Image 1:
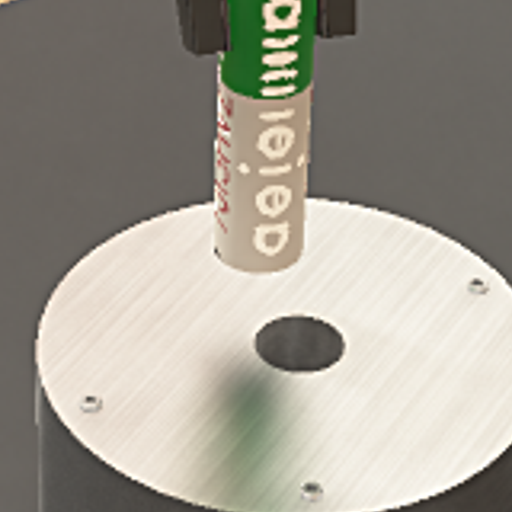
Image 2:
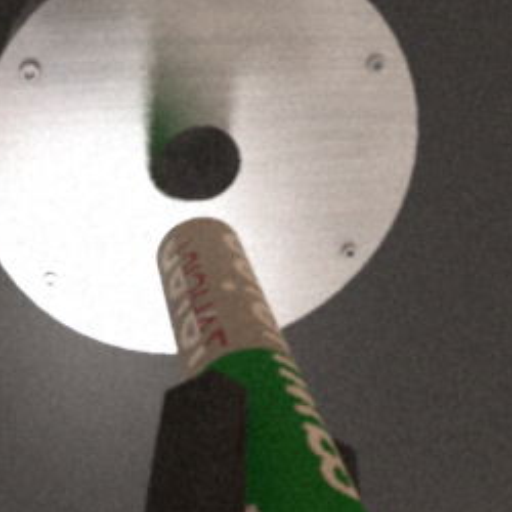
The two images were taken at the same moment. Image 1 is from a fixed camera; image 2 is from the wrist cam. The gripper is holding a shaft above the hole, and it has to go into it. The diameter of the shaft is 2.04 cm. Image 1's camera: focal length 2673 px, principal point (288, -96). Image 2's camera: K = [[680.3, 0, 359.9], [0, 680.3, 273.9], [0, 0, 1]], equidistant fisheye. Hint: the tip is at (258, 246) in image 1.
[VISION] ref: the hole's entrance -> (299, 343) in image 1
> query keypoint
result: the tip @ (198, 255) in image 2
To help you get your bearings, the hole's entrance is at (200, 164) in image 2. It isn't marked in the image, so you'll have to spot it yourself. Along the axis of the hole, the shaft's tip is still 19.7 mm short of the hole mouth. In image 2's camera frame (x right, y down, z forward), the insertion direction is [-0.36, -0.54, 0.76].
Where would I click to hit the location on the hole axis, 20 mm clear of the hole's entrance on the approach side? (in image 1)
(303, 272)
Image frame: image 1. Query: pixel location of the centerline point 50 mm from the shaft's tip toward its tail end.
(266, 59)
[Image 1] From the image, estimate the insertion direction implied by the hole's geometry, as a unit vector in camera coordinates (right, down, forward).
[-0.04, 0.87, 0.49]
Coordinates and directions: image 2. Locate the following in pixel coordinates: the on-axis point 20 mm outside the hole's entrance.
(215, 202)
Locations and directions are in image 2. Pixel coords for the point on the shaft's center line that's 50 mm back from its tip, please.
(251, 406)
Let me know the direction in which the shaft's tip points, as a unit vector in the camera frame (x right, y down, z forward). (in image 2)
[-0.36, -0.54, 0.76]
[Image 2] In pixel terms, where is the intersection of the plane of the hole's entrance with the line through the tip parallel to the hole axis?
(185, 214)
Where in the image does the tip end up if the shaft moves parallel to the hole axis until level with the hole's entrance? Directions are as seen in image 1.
(255, 316)
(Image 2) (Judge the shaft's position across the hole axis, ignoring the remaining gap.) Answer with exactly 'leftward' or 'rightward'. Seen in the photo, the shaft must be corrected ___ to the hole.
rightward
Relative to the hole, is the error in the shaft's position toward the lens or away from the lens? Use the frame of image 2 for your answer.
Away from the lens
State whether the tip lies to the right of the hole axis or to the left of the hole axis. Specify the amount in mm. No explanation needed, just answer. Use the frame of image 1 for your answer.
Left, 10.5 mm
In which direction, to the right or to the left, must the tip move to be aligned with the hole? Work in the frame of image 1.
Right
